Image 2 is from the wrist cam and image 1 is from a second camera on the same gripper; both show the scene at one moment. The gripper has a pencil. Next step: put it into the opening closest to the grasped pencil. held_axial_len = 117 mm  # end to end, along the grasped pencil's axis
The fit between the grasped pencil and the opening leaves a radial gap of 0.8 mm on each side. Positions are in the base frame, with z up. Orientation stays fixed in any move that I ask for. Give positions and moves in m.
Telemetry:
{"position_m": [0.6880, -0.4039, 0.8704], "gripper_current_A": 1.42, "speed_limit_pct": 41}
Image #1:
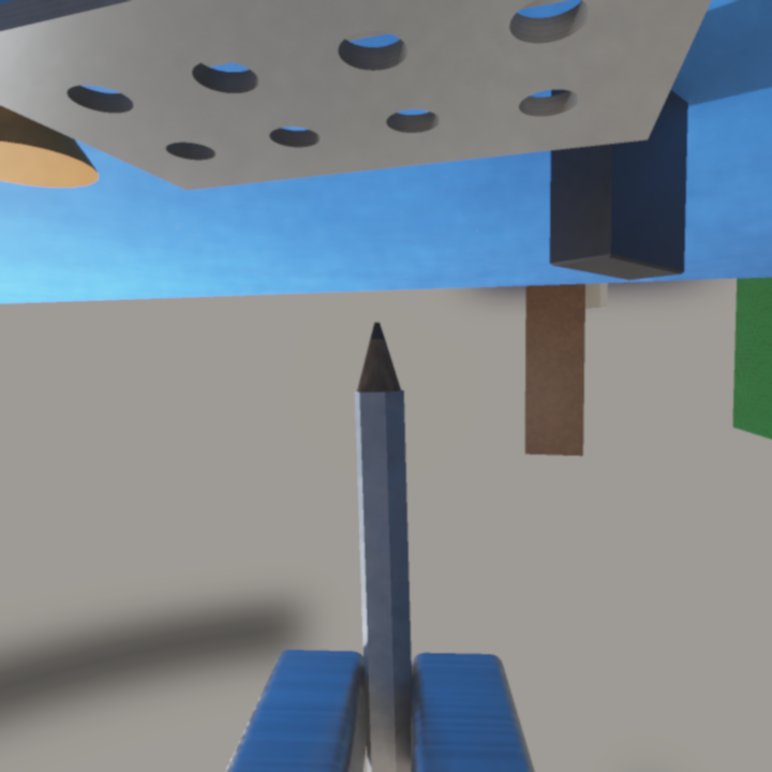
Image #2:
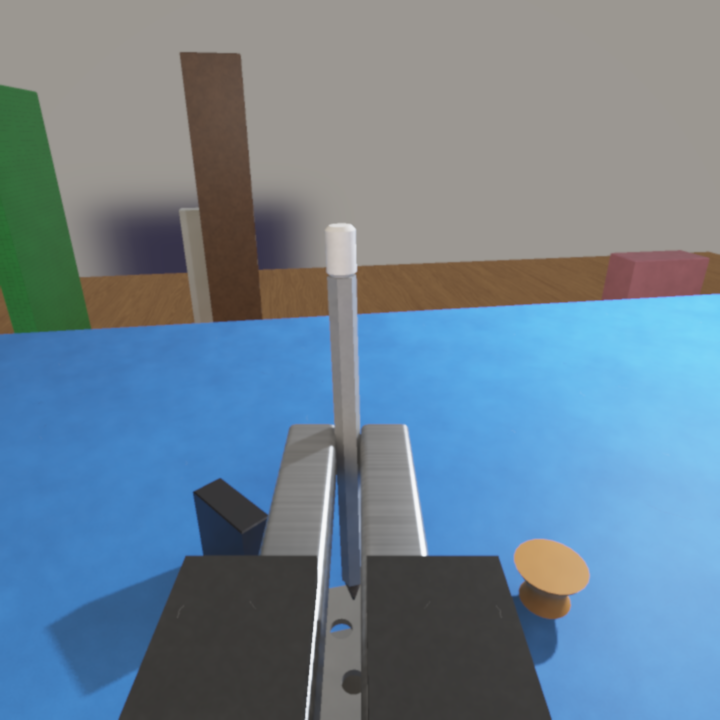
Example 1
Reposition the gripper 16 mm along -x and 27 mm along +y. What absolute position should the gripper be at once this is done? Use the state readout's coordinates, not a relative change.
[0.6720, -0.3769, 0.8704]
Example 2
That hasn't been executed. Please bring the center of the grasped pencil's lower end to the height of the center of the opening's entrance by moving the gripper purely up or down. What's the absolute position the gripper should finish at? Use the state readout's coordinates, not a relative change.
[0.6880, -0.4039, 0.8375]
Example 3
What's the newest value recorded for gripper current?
1.42 A
